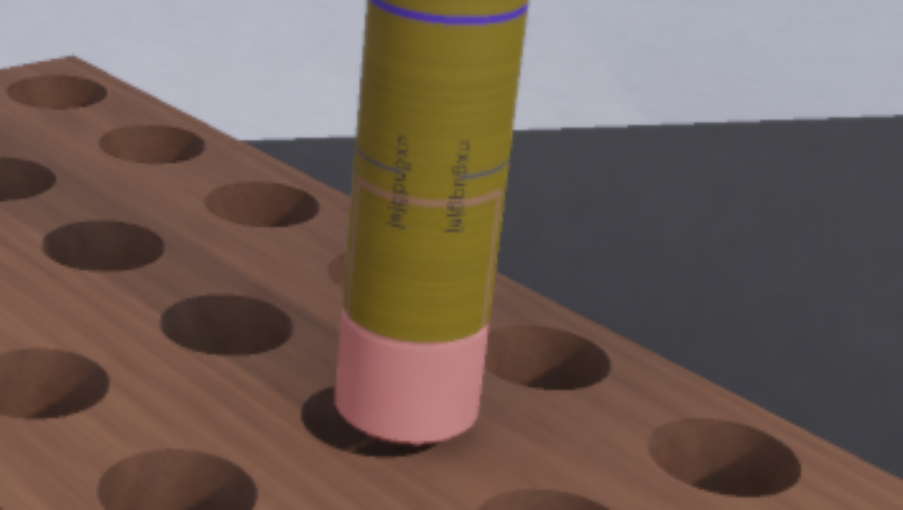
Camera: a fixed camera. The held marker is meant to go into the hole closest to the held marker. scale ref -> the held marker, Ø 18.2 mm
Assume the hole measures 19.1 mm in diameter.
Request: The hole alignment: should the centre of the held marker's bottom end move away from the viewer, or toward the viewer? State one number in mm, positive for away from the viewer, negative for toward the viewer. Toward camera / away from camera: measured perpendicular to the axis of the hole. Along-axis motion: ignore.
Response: 0.8

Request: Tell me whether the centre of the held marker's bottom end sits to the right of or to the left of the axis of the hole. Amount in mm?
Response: Right, 3.9 mm

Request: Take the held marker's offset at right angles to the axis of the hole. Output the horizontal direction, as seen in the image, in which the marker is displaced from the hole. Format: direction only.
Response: right

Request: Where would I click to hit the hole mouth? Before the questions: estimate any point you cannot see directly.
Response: (374, 418)

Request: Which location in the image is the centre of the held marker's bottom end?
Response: (405, 410)

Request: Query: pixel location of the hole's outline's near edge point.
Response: (369, 456)

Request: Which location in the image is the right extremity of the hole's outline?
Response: (448, 426)

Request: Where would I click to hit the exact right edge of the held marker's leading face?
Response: (469, 416)

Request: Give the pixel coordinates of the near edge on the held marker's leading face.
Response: (402, 443)

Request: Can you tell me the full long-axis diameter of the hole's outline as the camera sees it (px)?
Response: 148 px

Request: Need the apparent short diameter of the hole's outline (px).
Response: 73 px

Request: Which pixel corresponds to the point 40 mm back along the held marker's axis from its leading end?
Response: (435, 117)

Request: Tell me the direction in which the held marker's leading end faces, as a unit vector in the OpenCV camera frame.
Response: [-0.04, 0.88, 0.46]

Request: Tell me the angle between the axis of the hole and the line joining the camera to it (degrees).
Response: 60°

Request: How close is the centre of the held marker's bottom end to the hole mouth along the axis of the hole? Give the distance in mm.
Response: 2.2 mm

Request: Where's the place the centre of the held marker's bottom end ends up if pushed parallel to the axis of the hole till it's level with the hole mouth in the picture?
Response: (404, 424)

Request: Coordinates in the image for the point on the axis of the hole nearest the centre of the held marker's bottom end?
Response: (375, 403)
